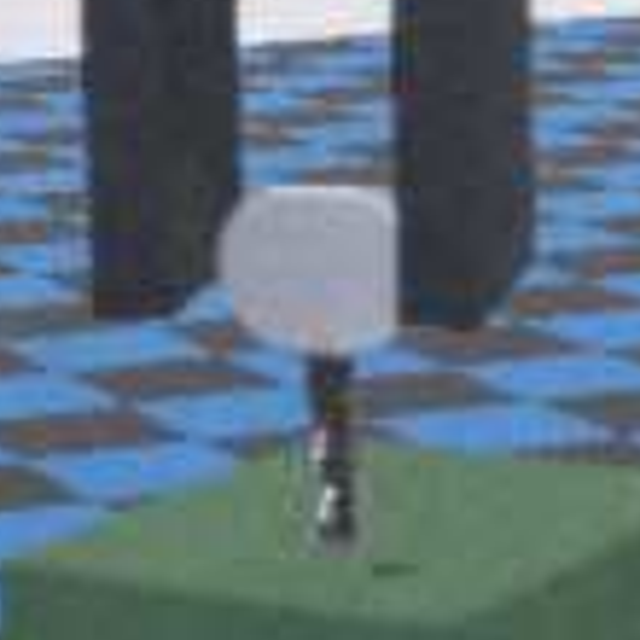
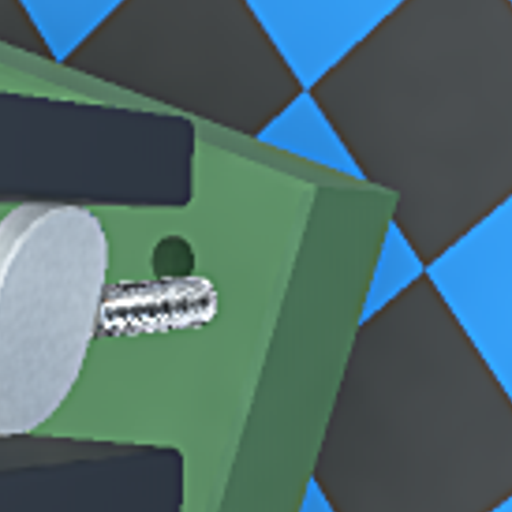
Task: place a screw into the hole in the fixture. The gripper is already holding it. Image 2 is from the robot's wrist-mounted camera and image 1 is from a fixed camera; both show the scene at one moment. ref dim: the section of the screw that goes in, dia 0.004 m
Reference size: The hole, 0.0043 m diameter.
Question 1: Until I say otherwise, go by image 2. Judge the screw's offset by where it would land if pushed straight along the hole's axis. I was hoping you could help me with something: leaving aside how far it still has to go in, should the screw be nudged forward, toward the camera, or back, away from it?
back
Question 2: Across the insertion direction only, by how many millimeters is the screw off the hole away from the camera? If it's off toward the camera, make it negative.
-5 mm
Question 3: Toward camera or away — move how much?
5 mm away from the camera.
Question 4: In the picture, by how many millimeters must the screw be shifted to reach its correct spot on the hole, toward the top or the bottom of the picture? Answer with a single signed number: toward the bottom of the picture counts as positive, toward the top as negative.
-3 mm
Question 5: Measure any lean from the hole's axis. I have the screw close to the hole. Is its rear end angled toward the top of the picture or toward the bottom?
Bottom
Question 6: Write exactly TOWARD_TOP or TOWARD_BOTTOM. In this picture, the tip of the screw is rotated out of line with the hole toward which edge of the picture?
TOWARD_TOP
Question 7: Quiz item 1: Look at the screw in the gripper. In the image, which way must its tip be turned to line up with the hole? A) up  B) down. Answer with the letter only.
B
